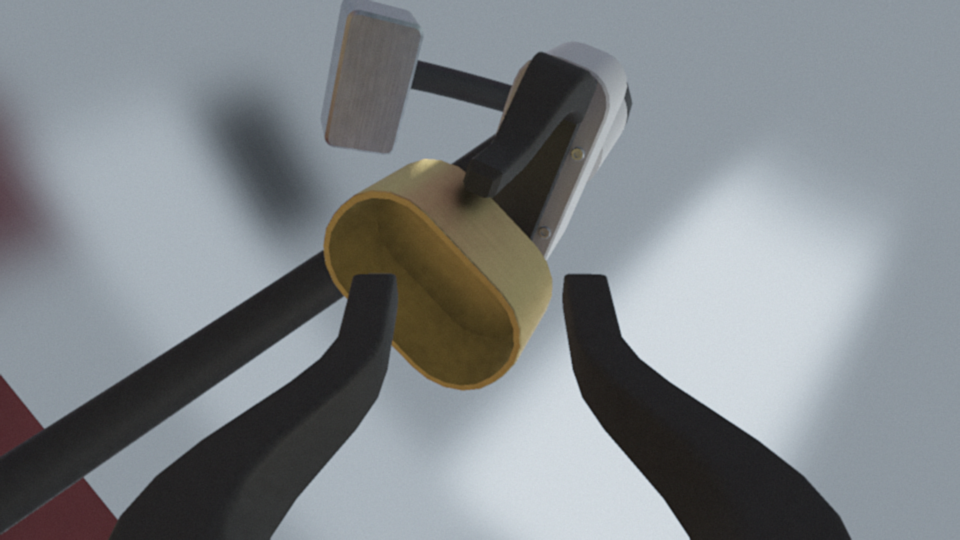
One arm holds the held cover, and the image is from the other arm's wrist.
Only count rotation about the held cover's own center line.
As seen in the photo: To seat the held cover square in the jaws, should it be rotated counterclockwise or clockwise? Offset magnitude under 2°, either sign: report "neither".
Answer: Counterclockwise
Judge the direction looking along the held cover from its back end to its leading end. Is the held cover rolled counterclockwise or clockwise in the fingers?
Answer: Counterclockwise
